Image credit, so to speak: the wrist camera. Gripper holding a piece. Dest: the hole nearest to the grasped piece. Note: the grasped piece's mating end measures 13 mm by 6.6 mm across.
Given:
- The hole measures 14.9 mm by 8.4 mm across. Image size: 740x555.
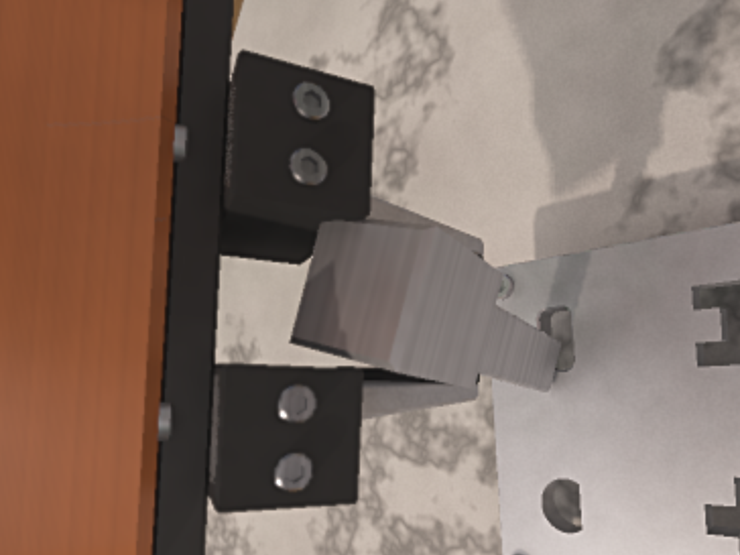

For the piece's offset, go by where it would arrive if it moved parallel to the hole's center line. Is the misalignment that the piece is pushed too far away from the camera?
Yes
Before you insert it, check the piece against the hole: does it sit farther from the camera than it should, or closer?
Farther
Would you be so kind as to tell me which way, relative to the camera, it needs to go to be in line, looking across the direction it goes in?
Toward the camera
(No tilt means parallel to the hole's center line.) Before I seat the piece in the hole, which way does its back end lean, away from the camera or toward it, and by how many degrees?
Toward the camera, by 8 degrees.
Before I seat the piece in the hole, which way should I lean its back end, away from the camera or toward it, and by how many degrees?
Away from the camera, by 8 degrees.
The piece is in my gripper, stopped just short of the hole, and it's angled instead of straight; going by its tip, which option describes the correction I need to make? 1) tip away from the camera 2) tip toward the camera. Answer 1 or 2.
2
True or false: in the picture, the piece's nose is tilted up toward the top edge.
False
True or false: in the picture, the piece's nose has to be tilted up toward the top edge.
True
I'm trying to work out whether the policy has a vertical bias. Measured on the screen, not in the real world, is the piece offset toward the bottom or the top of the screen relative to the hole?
Bottom
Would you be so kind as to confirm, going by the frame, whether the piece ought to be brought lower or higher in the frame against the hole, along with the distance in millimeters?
Higher, 6 mm
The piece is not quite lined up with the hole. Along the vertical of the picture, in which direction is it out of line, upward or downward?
Downward
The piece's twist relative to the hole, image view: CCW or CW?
CW
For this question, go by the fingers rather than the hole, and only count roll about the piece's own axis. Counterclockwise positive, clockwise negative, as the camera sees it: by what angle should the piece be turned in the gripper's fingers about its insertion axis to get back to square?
11°
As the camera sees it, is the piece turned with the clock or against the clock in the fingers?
with
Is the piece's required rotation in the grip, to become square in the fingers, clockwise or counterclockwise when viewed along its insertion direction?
Counterclockwise
